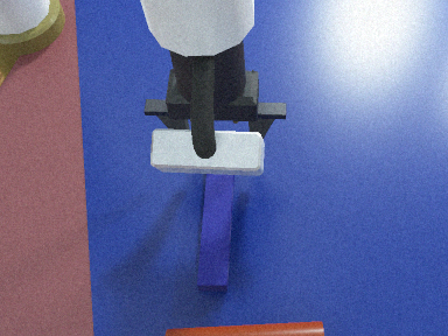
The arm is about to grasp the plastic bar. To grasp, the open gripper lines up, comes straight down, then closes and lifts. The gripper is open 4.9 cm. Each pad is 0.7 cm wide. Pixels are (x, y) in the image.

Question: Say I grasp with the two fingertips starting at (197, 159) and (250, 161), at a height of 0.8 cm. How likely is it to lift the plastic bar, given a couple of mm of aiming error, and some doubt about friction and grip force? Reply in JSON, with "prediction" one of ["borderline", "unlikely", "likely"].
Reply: {"prediction": "likely"}
